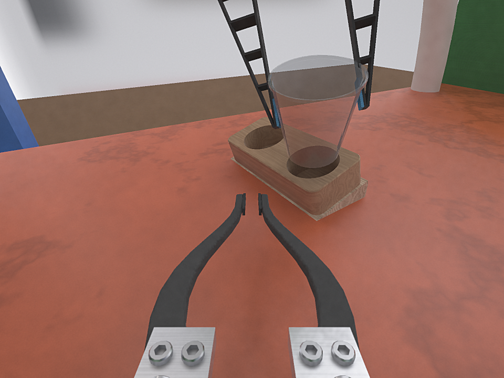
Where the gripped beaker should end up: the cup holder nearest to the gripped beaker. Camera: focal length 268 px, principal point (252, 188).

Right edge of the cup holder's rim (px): (339, 156)
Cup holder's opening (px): (312, 161)
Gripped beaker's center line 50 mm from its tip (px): (315, 89)
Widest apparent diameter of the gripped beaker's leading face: 52 px
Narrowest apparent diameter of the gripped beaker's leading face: 33 px
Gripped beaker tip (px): (312, 150)

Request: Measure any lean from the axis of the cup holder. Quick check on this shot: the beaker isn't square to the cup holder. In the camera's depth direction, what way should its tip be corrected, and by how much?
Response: Toward the camera, 5.3°

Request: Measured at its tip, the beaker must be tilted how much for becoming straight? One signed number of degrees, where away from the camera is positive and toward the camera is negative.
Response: -5.3°
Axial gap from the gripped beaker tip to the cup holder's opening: 9.3 mm
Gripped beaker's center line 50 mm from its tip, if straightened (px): (303, 87)
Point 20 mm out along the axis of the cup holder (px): (309, 139)
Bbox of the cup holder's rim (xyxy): [286, 145, 339, 178]

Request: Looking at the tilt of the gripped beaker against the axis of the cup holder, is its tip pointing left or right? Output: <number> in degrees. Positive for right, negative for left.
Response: -8.4

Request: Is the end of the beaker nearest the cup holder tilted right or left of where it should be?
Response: left
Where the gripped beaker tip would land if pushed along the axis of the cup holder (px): (313, 160)
